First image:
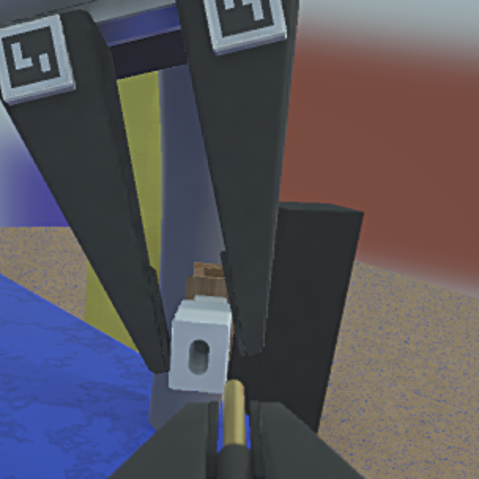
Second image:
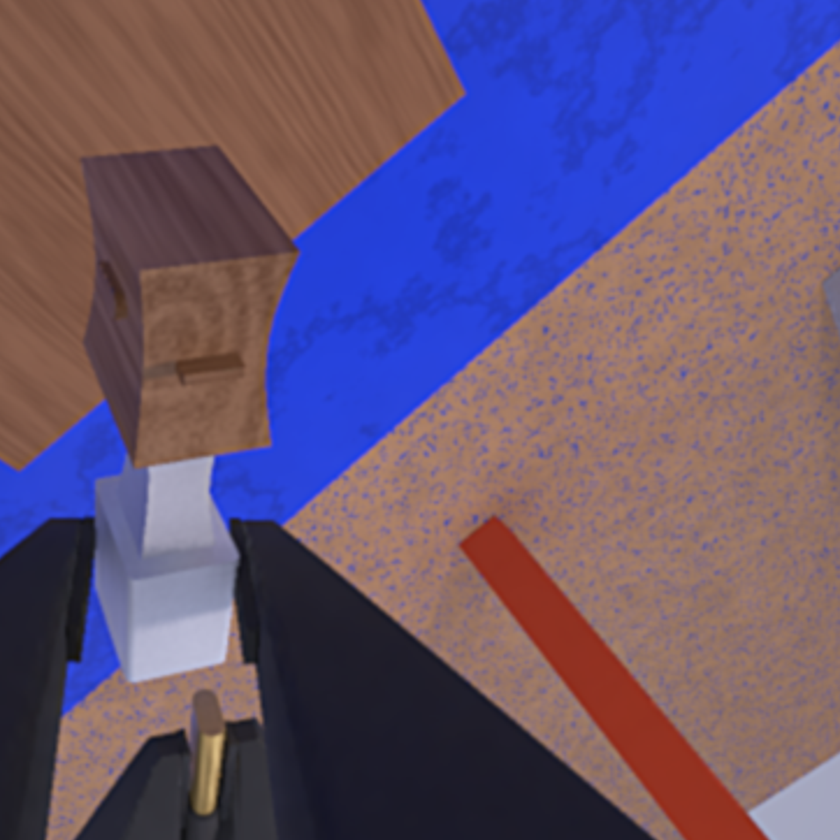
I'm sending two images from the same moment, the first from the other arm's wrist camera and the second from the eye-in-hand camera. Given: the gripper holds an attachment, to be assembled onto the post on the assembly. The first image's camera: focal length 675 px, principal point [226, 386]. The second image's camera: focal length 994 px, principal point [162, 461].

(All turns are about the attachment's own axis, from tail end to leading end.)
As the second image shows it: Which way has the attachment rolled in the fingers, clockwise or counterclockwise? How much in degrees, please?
counterclockwise, 16.8 degrees
